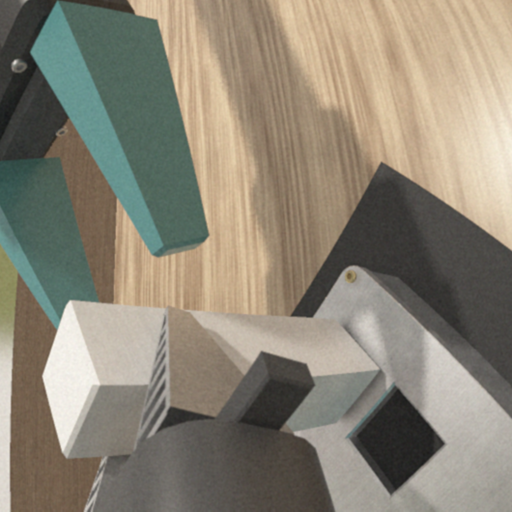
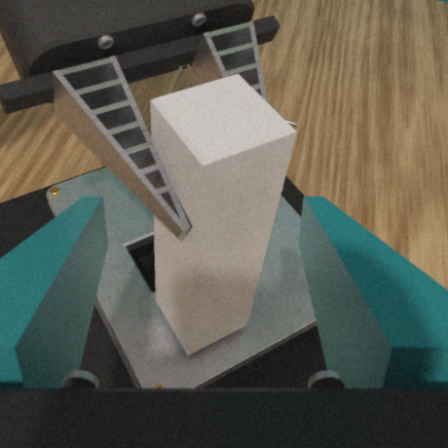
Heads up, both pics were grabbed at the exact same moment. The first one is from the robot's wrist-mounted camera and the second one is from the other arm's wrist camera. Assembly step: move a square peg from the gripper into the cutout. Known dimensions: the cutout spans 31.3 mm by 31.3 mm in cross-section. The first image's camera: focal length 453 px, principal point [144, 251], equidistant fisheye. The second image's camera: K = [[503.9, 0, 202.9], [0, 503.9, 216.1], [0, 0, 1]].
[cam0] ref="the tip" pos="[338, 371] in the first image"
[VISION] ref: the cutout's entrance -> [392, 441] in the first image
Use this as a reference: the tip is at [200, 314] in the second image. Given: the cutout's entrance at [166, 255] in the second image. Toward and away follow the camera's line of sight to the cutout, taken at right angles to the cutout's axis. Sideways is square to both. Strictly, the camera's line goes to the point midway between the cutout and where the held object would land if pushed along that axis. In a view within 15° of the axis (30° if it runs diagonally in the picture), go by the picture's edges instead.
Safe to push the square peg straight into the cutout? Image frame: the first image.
Not yet. Shift the square peg 32.4 mm down in the image and 20.7 mm toward the camera. Then push it straight in.
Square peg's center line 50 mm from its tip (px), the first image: [250, 377]
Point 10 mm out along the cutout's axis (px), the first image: [379, 446]
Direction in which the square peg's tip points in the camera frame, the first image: [0.87, 0.13, 0.47]
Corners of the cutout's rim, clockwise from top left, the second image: [125, 245], [178, 222], [208, 265], [152, 291]
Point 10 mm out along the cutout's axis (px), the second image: [165, 243]
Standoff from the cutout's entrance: 2.0 mm
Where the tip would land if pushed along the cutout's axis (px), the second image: [200, 316]
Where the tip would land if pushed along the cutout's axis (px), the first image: [340, 370]
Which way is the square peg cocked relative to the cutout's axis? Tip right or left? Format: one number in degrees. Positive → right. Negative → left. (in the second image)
-1.1
